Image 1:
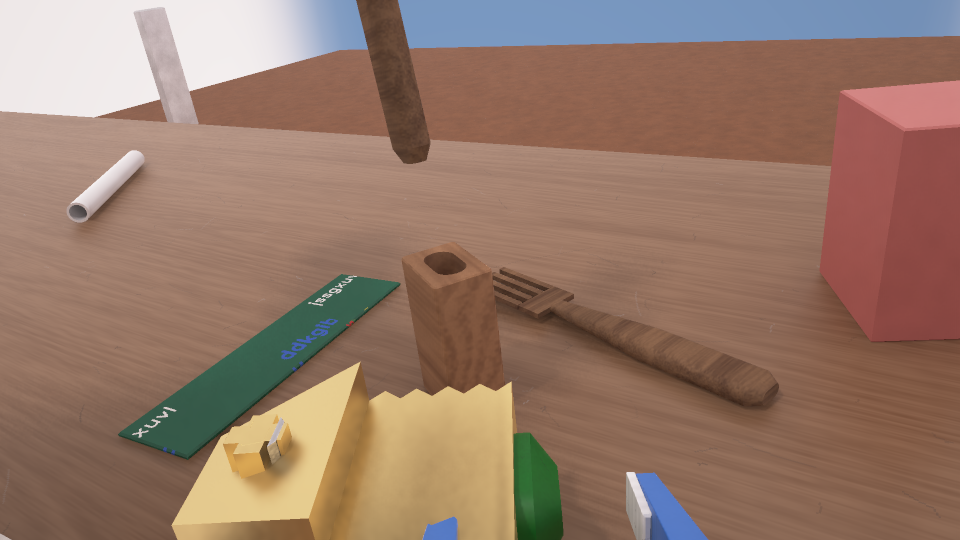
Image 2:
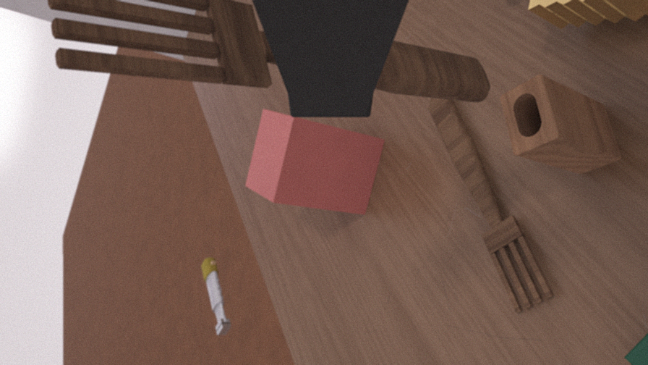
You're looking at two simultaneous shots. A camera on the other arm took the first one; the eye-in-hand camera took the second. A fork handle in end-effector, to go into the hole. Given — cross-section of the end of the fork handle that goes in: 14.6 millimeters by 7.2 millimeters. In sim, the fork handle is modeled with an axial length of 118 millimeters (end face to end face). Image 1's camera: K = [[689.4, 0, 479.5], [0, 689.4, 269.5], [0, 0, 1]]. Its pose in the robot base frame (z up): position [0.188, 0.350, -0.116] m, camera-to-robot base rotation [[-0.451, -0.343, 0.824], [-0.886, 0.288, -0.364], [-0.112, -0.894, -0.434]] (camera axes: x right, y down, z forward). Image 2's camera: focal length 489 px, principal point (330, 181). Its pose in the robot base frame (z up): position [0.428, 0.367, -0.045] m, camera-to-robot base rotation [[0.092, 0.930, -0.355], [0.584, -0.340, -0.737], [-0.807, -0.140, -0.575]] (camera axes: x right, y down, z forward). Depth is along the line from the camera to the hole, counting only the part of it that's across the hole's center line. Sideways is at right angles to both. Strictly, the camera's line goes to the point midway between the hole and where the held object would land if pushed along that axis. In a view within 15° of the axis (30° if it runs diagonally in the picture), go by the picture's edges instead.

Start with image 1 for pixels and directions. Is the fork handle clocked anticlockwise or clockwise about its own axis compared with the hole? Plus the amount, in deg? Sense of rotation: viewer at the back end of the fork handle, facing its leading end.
Anticlockwise, 1°
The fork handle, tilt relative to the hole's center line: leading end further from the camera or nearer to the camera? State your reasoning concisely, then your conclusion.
If it were straight, the fork handle would be seen about 74° from end-on
It's seen about 84° from end-on
Its back end leans 84 - 74 = 10° further from the camera, so its leading end points nearer to the camera
Final answer: Nearer
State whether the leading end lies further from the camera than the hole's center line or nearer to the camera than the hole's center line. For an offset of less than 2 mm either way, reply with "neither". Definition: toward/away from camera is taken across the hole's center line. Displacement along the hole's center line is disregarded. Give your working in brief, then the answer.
Image 1: leading end at (415, 161), hole at (444, 262)
Image 2: leading end at (481, 81), hole at (527, 115)
Let g be the gap along the axis, d the offset away from image 1's camera, and s the offset to the right in image 1
s ≈ -3.7 mm
In image 1 it looks 26.5 mm out along the axis: 0.91 g + 0.42 d = 26.5
In image 2 it looks -4.7 mm across the axis (down is positive): 0.91 d + 0.41 s = -4.7
Solving: g = 30.7 mm, d = -3.5 mm
Final answer: Nearer
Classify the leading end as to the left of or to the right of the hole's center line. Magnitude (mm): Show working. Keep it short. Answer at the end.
Leading end at (415, 161), hole at (444, 262)
Gap along the axis ≈ 30.8 mm
Pushed straight in, it lands at (432, 270)
Its miss has a component of 13.4 px to the left
Scale that way ≈ 3.64 px/mm
Offset = 13.4 / 3.64 = 3.7 mm
Final answer: Left, 3.7 mm
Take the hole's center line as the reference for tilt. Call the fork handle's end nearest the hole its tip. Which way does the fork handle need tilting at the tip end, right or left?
Left
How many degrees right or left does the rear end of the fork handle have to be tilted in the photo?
5° right.
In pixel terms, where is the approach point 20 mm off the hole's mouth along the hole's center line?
(434, 195)
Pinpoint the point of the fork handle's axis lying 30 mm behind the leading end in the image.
(386, 39)
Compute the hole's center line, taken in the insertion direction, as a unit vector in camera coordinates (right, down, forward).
[0.11, 0.89, 0.43]
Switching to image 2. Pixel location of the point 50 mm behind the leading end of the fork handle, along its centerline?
(366, 62)
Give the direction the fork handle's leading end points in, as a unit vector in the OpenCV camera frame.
[0.77, -0.04, 0.64]
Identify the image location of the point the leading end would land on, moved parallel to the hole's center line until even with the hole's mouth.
(537, 103)
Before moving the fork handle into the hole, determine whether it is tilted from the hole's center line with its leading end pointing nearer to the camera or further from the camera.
Further
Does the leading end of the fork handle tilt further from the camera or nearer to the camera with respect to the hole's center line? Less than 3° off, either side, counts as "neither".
Further
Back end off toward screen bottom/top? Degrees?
Toward screen bottom, 7°
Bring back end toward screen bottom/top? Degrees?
Toward screen top, 7°
